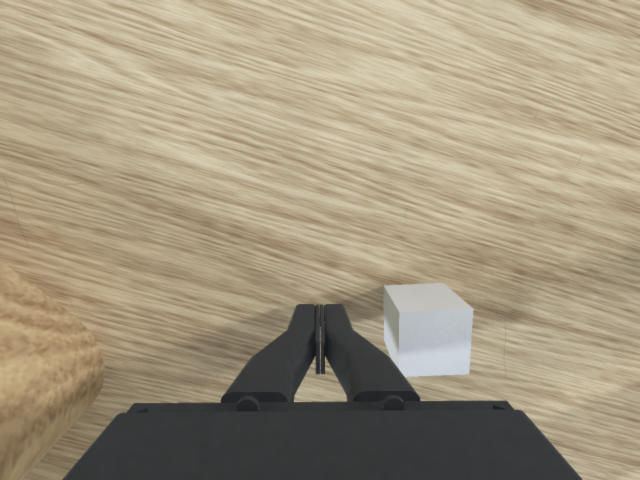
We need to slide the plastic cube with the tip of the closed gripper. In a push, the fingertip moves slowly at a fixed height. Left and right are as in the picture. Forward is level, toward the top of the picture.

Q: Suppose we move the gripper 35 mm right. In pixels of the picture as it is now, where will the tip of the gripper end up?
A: (396, 316)

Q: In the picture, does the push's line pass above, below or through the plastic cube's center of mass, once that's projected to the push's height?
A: Through it

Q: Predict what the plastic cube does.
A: It slides along with almost no turn.

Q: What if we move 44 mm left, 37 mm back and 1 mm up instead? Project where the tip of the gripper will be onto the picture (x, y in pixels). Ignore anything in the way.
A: (228, 391)

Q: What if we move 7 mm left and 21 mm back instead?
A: (304, 358)

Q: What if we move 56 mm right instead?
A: (444, 317)
